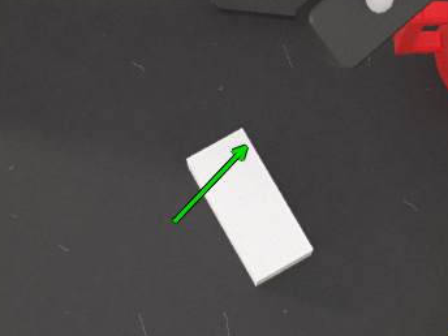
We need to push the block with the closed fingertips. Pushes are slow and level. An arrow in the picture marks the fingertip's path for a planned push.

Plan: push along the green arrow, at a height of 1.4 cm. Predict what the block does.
It slides, and turns clockwise by about 40° (seen from above).
